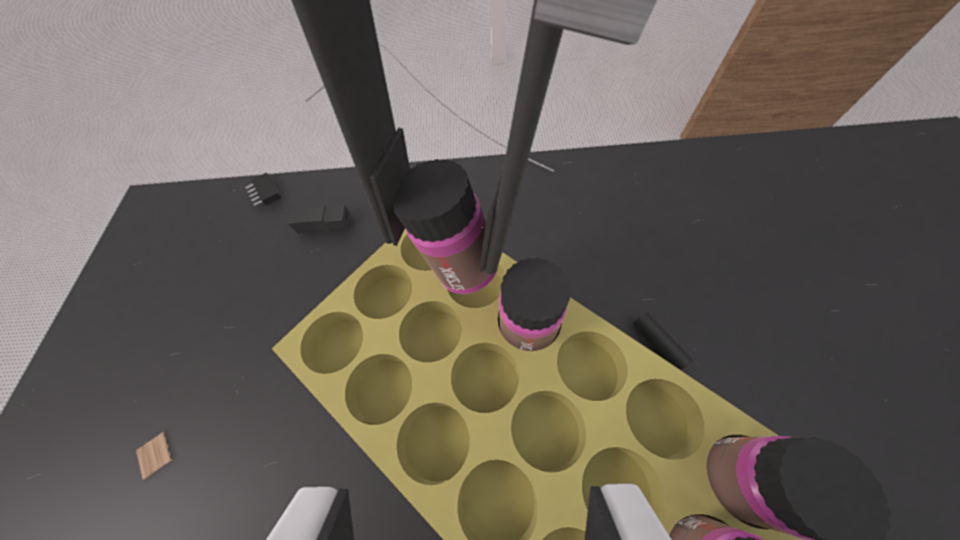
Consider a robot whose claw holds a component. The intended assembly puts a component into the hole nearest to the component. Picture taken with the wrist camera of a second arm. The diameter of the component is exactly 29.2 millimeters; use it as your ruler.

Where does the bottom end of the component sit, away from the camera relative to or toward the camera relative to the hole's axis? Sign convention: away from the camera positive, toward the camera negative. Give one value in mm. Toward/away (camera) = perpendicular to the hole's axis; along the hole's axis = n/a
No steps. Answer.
-3.8

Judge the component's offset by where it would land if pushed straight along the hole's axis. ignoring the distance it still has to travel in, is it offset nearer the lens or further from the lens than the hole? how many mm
nearer the lens, 3.8 mm

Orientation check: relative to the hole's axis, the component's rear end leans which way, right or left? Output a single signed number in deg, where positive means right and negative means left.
-9

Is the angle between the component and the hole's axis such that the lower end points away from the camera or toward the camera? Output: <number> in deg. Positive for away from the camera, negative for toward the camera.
-5

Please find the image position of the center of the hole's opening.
(475, 280)

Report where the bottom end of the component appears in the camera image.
(468, 267)

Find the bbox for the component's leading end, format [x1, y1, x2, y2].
[443, 245, 495, 291]

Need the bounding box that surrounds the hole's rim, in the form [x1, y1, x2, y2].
[446, 254, 505, 308]

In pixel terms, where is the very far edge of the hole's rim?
(470, 255)

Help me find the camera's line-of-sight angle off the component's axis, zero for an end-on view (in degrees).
35°

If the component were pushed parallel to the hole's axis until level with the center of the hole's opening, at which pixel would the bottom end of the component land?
(472, 287)
